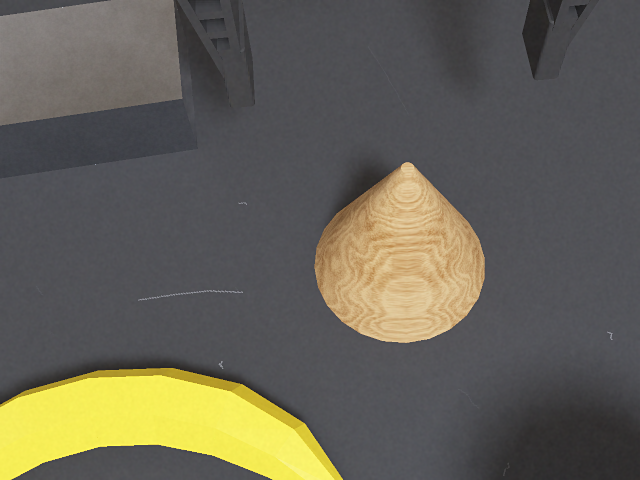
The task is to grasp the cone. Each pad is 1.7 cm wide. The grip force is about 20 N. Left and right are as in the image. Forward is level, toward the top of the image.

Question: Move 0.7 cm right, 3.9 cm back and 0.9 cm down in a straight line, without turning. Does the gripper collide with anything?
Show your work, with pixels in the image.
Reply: Path of the gripper's tip: [390, 68] to [417, 189]
Height above the table: 7.7 cm to 6.8 cm
Nothing is in the way.
Answer: No
